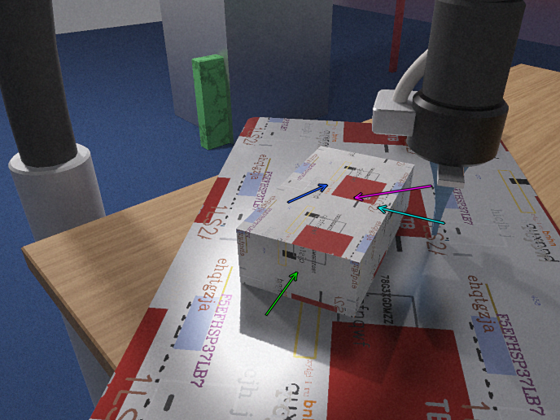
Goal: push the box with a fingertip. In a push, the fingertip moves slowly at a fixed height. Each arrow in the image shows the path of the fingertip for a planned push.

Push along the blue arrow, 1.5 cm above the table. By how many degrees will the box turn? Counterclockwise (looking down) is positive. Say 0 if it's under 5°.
-10
